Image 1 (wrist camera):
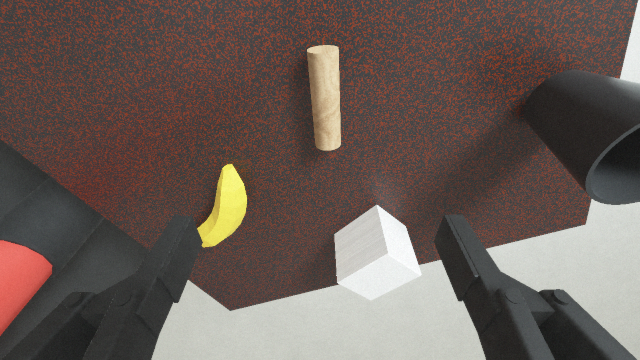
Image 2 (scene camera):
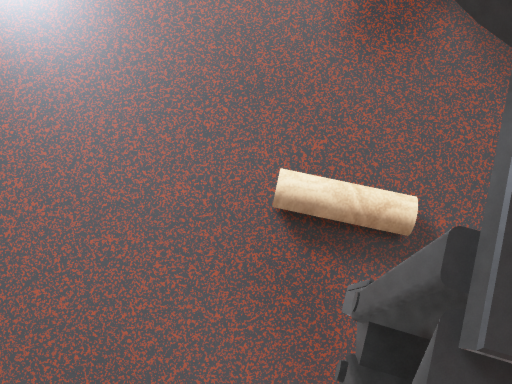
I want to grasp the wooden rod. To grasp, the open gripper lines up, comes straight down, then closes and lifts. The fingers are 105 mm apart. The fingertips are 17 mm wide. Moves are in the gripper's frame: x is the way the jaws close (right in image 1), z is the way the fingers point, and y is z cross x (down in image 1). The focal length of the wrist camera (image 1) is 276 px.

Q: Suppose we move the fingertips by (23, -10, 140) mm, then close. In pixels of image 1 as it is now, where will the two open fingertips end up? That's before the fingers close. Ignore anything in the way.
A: (281, 89) and (410, 89)

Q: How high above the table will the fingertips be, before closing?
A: 5 mm

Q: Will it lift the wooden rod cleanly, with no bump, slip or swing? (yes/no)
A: yes

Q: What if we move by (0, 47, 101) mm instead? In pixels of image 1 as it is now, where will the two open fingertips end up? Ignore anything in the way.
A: (254, 174) and (381, 174)

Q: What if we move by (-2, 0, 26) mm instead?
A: (212, 190) and (417, 189)

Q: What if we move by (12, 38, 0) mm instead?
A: (240, 278) and (440, 277)

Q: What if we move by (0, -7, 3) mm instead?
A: (196, 213) and (440, 212)
